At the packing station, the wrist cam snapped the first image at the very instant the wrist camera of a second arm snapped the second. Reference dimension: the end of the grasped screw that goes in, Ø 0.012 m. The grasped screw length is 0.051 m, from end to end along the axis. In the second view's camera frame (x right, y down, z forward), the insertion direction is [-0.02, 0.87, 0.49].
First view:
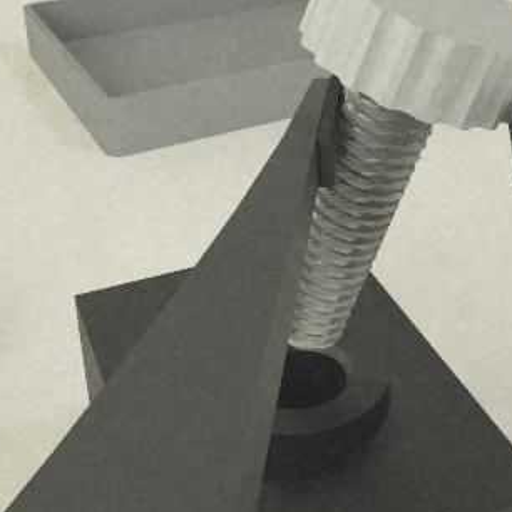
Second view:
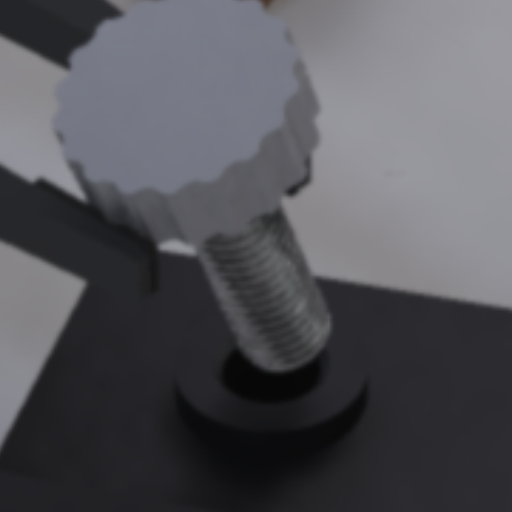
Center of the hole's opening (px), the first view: [300, 372]
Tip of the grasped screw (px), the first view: [300, 323]
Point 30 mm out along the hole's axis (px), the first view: [291, 180]
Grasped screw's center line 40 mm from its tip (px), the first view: [406, 74]
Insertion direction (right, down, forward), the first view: [-0.02, 0.92, 0.39]
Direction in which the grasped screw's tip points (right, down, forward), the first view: [-0.38, 0.85, 0.36]
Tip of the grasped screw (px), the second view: [285, 332]
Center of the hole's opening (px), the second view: [271, 363]
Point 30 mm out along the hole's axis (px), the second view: [270, 174]
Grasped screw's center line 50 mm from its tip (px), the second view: [177, 92]
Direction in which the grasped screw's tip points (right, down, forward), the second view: [0.21, 0.68, 0.71]
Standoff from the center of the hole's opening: 6.5 mm
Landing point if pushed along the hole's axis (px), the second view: [285, 371]
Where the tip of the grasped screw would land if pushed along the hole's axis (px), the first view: [301, 362]
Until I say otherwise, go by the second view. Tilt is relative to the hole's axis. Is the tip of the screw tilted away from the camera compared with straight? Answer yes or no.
yes
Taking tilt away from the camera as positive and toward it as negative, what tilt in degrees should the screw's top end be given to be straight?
+16°
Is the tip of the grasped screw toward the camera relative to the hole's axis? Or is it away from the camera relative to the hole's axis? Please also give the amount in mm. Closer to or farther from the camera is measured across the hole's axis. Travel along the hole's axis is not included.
Toward, 1.6 mm
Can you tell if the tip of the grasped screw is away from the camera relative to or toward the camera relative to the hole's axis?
Toward
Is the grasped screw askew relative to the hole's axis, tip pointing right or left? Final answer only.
Right
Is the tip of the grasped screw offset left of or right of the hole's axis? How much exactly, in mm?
Right, 1.8 mm
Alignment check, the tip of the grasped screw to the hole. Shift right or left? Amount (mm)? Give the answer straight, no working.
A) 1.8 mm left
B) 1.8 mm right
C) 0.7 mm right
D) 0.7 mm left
A
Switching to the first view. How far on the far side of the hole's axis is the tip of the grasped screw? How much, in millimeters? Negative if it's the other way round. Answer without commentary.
2.4
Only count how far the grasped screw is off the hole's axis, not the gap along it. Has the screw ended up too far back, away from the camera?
Yes
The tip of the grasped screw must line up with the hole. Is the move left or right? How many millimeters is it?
Left, 0.3 mm
